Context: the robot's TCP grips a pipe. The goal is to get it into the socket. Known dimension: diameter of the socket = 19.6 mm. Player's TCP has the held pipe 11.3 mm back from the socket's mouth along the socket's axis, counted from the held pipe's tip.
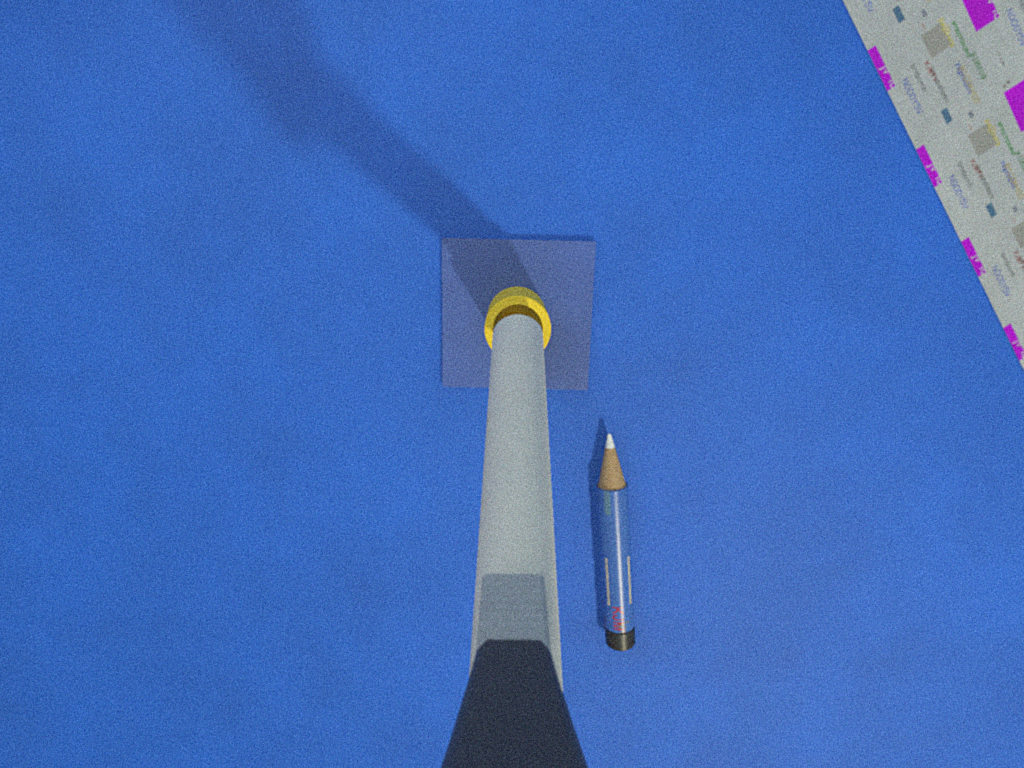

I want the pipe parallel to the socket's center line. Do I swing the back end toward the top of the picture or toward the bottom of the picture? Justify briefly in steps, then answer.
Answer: Tip at [517, 336]
50 mm back along its center line: [517, 420]
If it were straight, that would be at [519, 367]
The difference has a component of 55.6 px toward the bottom of the picture
At about 3.19 px/mm, that's 55.6 / 3.19 = 17.4 mm
Its back end leans asin(17.4 / 50) = 20° that way, so its tip points toward the top of the picture
Answer: Up
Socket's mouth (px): [517, 329]
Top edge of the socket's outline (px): [517, 304]
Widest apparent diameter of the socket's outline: 50 px
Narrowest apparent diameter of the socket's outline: 49 px
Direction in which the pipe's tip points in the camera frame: [0.01, -0.57, 0.82]
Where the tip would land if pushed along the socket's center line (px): [517, 331]
